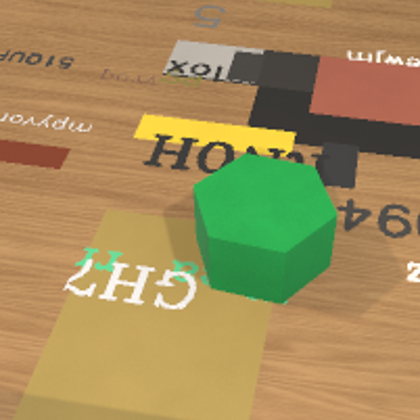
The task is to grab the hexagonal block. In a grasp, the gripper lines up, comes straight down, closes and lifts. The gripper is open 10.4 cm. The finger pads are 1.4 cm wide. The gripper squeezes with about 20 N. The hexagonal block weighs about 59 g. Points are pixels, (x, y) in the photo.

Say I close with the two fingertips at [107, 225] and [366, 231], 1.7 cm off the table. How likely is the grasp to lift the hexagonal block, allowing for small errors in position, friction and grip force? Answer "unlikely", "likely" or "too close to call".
likely
